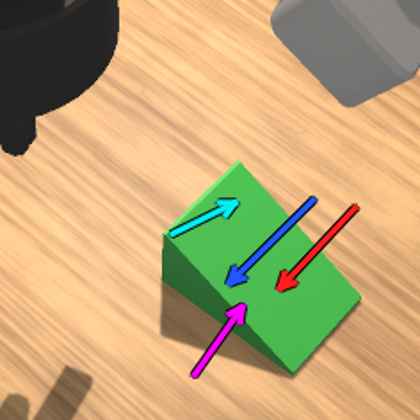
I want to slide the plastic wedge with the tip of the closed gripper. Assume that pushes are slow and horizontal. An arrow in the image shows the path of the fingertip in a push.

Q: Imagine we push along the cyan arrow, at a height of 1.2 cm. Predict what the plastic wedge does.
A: It slides, and turns clockwise by about 10° (seen from above).
